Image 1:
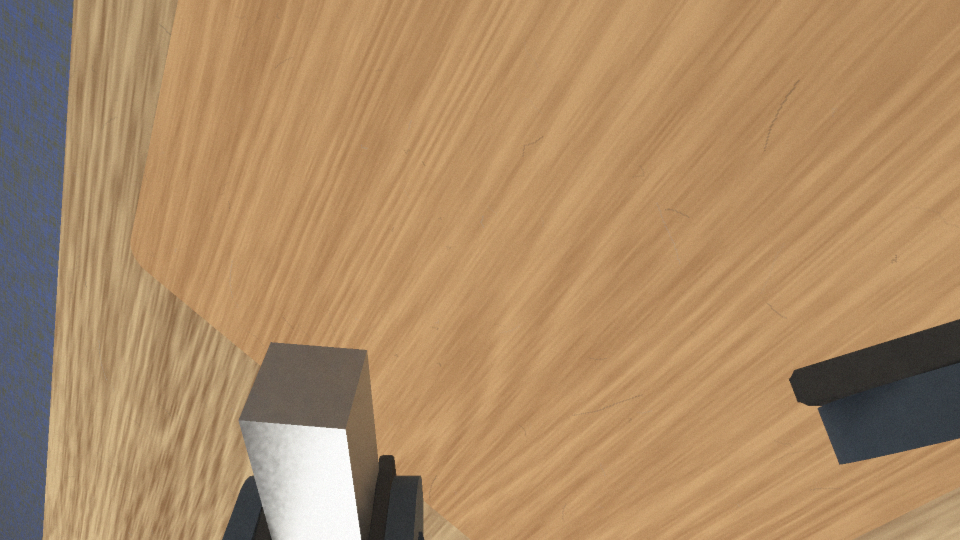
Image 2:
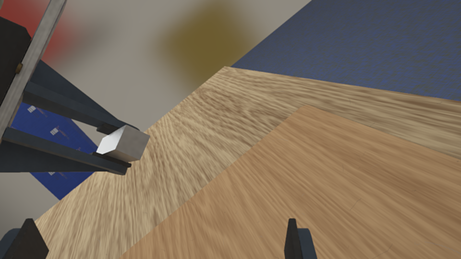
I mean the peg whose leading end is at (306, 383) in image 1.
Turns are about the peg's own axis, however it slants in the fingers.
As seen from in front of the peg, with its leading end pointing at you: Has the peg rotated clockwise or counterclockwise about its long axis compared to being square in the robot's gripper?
Clockwise

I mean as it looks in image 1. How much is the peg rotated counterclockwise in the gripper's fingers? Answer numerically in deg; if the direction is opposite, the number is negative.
-5
